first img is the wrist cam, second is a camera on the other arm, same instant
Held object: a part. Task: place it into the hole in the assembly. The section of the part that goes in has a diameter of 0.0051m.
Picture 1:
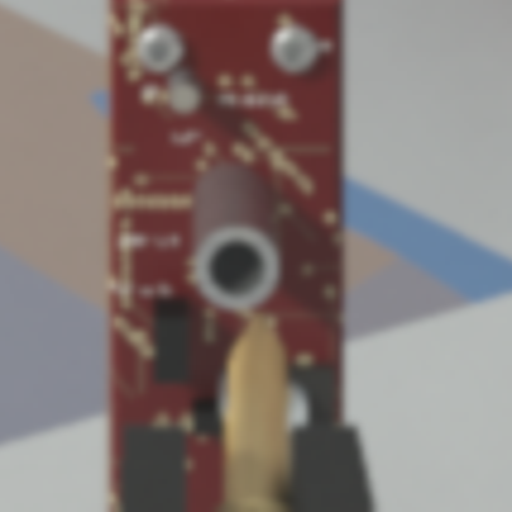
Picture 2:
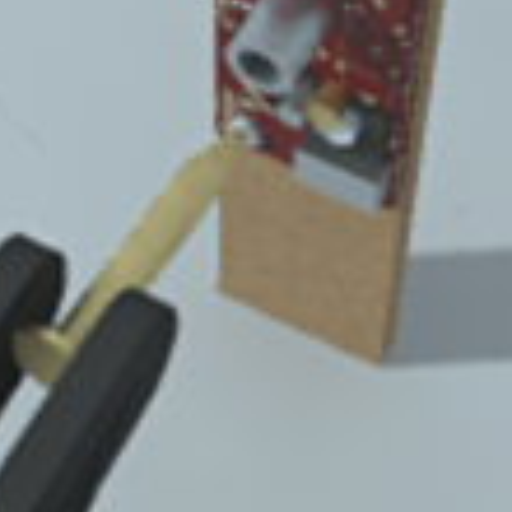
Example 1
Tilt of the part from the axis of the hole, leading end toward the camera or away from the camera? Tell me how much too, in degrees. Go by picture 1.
away, 2.4°

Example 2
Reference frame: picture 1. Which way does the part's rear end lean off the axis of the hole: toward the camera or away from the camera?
toward

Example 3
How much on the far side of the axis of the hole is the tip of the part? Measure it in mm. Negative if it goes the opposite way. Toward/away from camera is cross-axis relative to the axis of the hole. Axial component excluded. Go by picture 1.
0.4

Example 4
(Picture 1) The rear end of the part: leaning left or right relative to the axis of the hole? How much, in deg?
left, 3.7°

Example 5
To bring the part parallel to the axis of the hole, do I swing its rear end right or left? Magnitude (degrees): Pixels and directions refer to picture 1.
right, 3.7°
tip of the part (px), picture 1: (259, 316)
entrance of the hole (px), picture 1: (236, 267)
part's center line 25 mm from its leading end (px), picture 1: (257, 492)
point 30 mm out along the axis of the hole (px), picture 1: (254, 477)
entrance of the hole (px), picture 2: (259, 68)
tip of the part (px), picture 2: (240, 128)
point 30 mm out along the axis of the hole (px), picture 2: (123, 279)
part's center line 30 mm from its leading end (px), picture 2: (84, 332)
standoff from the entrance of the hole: 7.7 mm
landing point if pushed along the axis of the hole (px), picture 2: (274, 76)
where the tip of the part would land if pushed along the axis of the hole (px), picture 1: (255, 270)
